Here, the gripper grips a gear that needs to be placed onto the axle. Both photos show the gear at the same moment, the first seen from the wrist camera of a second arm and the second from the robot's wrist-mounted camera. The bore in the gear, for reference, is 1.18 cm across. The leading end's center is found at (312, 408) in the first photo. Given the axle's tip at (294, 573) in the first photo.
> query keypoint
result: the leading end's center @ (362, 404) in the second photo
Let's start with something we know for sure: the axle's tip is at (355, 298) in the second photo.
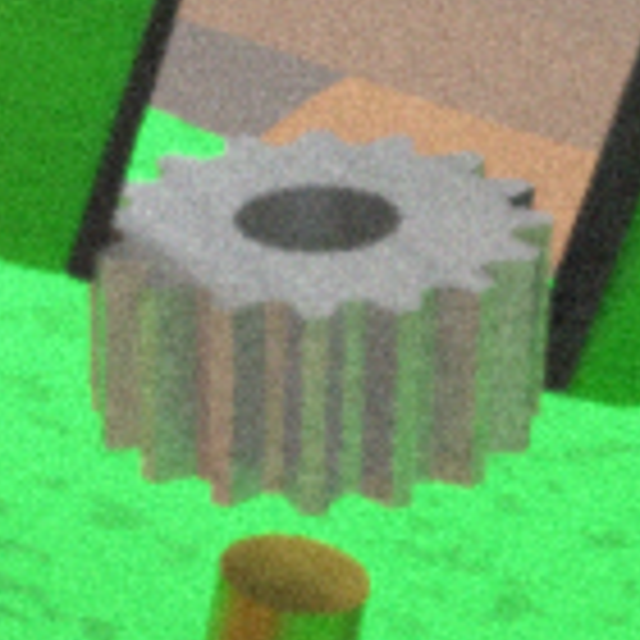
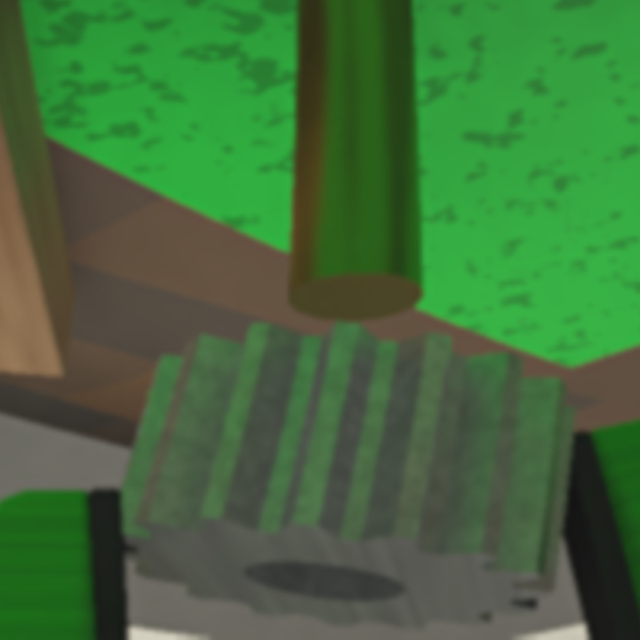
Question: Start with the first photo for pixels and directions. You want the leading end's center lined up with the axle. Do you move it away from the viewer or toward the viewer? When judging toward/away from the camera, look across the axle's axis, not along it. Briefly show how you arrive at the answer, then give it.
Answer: The first photo: leading end at (312, 408), axle at (294, 573)
The second photo: leading end at (362, 404), axle at (355, 298)
Let g be the gap along the axis, d the offset away from the first photo's camera, and s the offset to the right in the first photo
s ≈ -1.1 mm
In the first photo it looks 12.2 mm out along the axis: 0.86 g + 0.51 d = 12.2
In the second photo it looks 8.9 mm out along the axis: 0.93 g - 0.35 d + 0.15 s = 8.9
Solving: g = 11.5 mm, d = 4.6 mm
Final answer: toward

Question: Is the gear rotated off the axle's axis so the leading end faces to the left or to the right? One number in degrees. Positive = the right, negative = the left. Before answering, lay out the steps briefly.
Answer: Leading end at (312, 408)
10 mm back along its center line: (315, 285)
If it were straight, that would be at (337, 287)
The difference has a component of 22.0 px to the left
At about 14.03 px/mm, that's 22.0 / 14.03 = 1.6 mm
Its tail end leans asin(1.6 / 10) = 9° that way, so its leading end points to the right
Final answer: 9

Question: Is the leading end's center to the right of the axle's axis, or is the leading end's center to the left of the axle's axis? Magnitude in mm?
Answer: 1.1 mm left
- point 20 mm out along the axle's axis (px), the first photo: (343, 337)
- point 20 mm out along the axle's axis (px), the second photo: (348, 517)
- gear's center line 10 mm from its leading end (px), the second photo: (339, 519)
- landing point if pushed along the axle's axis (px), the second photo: (365, 277)
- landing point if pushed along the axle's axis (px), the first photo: (285, 540)
